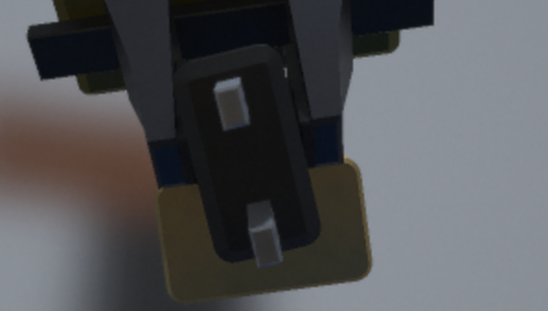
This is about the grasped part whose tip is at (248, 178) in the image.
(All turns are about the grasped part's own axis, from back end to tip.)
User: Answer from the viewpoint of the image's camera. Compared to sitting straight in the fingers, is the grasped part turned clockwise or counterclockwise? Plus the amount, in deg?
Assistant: counterclockwise, 6°
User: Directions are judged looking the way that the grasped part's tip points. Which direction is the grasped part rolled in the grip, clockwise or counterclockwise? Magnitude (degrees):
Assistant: clockwise, 6°
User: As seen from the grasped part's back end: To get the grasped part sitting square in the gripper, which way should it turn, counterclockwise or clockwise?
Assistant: counterclockwise
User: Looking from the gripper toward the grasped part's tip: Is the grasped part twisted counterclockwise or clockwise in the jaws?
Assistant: clockwise
